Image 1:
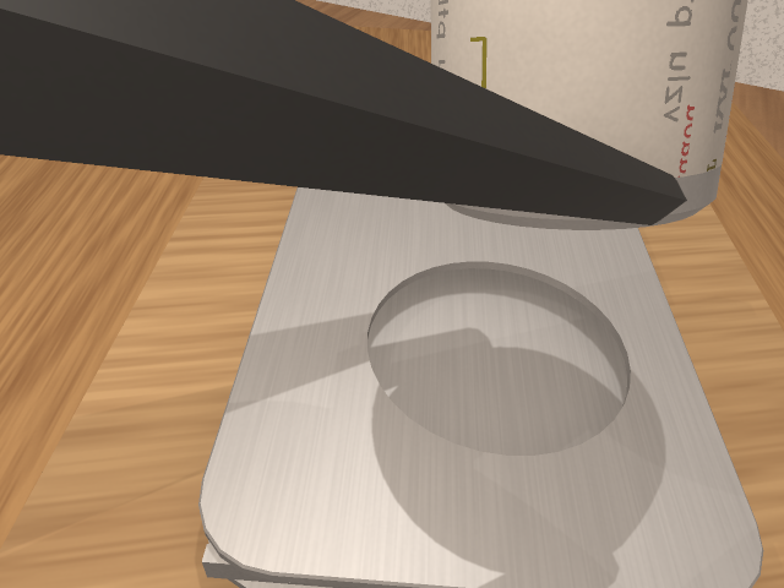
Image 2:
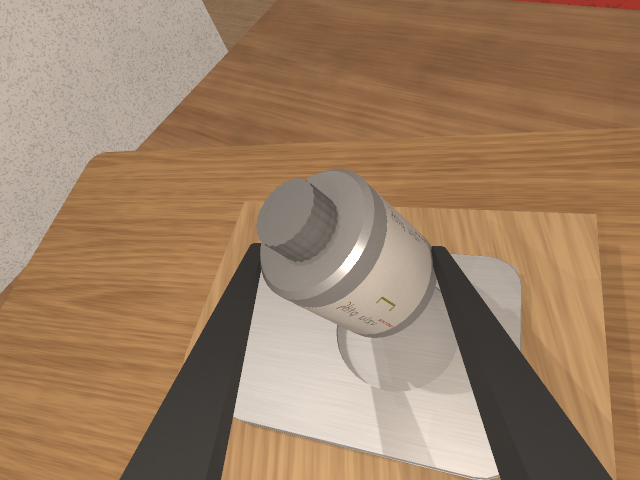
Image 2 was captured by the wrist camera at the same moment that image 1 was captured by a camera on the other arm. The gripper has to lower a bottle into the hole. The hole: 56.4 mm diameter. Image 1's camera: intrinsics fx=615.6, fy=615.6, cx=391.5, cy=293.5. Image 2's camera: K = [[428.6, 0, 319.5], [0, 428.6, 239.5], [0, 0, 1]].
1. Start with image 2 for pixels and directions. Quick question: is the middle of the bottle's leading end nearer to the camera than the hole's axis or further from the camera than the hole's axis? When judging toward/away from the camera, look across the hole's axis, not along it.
further

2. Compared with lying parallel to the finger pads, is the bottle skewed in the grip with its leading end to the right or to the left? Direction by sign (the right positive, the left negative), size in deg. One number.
+38

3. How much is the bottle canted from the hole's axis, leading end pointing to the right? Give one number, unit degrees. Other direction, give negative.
+21

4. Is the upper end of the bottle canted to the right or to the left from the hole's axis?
left

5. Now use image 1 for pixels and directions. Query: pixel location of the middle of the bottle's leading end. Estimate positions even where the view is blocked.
(566, 197)

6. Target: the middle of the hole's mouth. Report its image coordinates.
(497, 343)

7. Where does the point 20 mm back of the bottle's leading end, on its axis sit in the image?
(574, 78)

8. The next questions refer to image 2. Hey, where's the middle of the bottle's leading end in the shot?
(384, 281)

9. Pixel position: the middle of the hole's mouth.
(395, 328)

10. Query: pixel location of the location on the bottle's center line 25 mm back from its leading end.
(348, 256)

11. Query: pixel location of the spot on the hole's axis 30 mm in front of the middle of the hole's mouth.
(385, 303)

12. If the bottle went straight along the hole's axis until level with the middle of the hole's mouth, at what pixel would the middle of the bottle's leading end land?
(396, 315)

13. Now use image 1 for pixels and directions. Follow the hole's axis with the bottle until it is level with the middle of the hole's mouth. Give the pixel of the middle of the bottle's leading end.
(525, 343)

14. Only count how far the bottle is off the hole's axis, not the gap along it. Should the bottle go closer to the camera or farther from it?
Closer
